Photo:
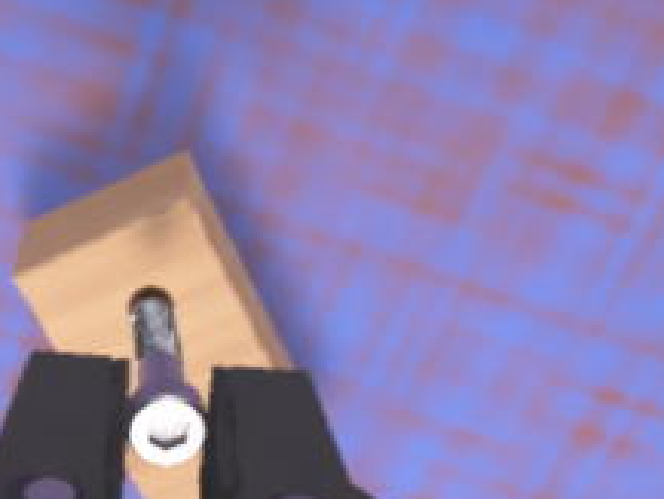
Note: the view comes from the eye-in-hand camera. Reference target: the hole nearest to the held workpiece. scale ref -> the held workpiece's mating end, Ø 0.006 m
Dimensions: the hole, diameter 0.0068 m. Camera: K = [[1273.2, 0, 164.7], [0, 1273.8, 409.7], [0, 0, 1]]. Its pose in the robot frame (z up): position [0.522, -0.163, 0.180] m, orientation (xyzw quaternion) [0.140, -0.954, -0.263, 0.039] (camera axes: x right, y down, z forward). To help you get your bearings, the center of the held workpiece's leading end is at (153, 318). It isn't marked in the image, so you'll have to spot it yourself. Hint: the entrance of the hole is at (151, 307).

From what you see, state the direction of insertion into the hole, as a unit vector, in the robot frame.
[0.00, 0.00, -1.00]
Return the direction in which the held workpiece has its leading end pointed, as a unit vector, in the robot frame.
[0.07, 0.00, -1.00]
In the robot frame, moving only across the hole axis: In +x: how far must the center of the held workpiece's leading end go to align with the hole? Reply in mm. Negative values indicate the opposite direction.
-0.7
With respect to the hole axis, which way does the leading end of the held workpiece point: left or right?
Left
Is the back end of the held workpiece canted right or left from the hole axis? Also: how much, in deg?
4 deg right
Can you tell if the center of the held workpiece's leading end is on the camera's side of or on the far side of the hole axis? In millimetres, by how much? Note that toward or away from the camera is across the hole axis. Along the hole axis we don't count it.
4.0 mm to the camera's side
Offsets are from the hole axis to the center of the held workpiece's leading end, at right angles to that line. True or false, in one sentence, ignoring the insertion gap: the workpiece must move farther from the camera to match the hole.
True, it must move farther from the camera.
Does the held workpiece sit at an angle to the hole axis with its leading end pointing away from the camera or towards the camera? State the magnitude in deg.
1 deg towards
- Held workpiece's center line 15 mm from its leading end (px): (160, 375)
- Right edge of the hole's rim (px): (175, 307)
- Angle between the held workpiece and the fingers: 4 deg
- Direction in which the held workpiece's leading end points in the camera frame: [-0.07, -0.52, 0.85]
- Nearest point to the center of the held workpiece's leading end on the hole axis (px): (150, 345)
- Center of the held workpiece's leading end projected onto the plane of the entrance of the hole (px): (154, 281)
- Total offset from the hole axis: 4.0 mm
